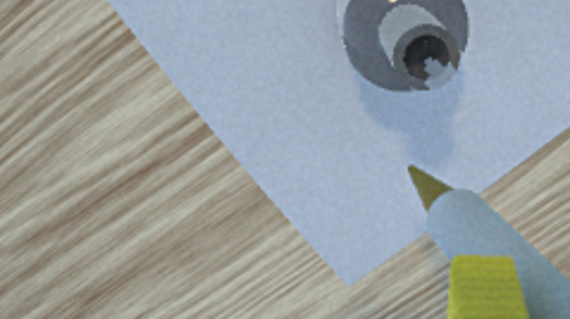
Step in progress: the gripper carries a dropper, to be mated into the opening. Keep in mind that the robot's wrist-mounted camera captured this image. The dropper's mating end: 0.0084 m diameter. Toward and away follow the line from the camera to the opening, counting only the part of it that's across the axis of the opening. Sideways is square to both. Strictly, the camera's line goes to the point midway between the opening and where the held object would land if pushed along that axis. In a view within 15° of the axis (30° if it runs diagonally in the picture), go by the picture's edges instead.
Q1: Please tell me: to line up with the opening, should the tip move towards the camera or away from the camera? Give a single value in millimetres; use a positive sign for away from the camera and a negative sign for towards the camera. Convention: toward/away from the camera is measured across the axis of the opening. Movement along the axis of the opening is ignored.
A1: -19.2

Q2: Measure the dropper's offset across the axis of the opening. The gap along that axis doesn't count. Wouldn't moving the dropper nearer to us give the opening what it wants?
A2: Yes

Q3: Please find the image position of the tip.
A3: (411, 168)

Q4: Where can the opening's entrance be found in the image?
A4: (426, 57)

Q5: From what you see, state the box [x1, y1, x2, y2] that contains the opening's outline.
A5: [403, 34, 449, 80]

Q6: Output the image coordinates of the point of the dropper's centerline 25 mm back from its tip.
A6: (449, 210)

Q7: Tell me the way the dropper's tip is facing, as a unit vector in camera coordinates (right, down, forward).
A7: [-0.26, -0.20, 0.94]

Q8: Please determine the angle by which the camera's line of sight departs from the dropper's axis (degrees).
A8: 23

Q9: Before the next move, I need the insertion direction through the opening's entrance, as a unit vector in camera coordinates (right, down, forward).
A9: [-0.13, -0.24, 0.96]

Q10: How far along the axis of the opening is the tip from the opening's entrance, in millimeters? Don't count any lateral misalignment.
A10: Unclear when looking along the axis: roughly 0 to 5 mm. A look from the side would help.

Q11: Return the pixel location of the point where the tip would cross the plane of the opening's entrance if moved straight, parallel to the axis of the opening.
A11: (410, 168)
